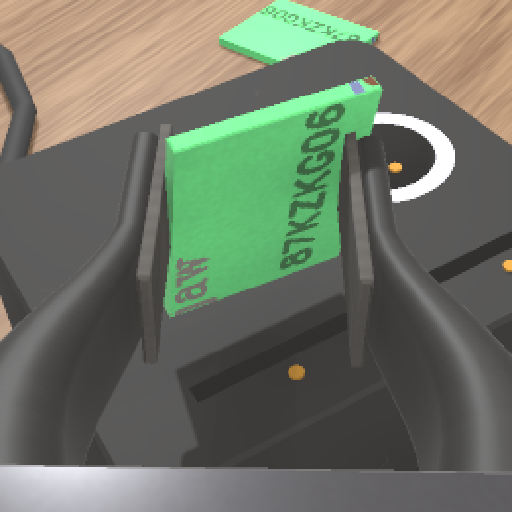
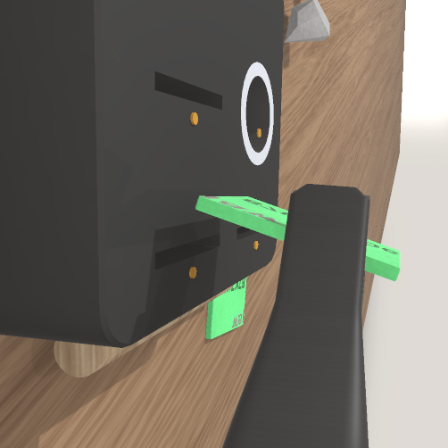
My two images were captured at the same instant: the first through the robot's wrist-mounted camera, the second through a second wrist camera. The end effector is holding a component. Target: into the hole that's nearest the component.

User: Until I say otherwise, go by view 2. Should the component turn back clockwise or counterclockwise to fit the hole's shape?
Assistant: counterclockwise
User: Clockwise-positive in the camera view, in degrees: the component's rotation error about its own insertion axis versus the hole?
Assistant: 3°
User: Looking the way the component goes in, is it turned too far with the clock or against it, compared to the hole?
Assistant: With it
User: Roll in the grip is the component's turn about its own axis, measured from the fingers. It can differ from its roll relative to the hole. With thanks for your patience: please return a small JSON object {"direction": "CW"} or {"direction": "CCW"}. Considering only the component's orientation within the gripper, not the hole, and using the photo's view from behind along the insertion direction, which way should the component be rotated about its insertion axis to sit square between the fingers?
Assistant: {"direction": "CW"}
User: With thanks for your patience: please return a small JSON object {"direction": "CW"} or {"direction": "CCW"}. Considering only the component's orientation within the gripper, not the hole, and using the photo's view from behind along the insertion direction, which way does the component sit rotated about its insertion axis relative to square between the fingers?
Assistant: {"direction": "CCW"}
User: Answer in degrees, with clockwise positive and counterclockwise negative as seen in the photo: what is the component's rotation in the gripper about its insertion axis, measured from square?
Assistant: -27°
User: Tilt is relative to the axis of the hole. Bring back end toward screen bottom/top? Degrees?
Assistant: Toward screen top, 16°
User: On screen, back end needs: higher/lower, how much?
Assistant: Higher, 16°
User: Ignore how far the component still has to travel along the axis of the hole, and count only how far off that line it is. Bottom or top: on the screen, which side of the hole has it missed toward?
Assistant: top
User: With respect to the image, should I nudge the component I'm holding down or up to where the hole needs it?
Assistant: down
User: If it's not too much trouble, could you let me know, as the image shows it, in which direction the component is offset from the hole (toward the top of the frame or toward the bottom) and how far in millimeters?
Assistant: Toward the top of the frame, 8.7 mm
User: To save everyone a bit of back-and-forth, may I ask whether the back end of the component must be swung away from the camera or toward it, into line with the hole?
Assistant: Toward
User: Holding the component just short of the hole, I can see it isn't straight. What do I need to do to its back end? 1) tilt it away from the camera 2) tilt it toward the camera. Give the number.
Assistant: 2
